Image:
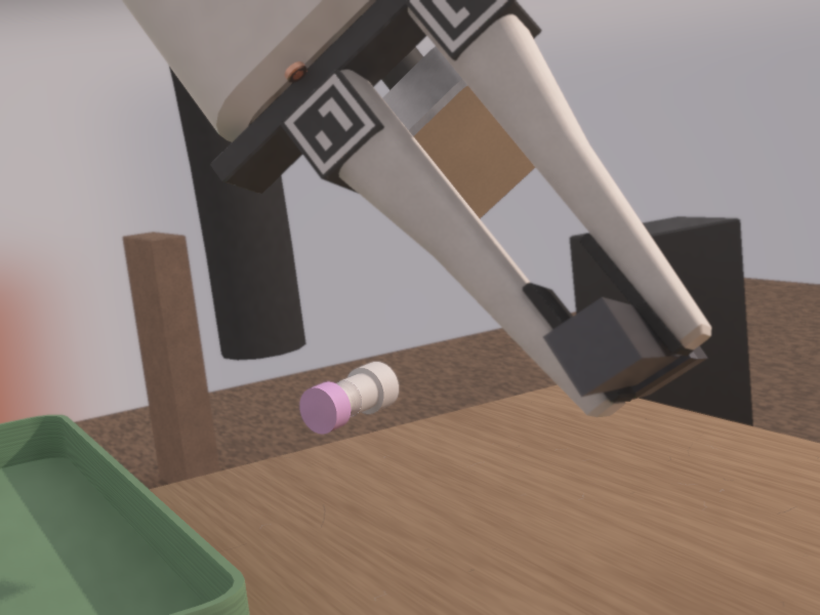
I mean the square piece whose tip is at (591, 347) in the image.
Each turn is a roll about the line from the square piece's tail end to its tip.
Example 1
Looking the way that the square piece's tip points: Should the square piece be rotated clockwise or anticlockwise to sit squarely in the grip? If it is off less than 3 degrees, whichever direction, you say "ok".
Clockwise
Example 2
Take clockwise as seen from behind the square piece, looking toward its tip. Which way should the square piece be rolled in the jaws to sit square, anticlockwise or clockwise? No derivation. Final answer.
Clockwise
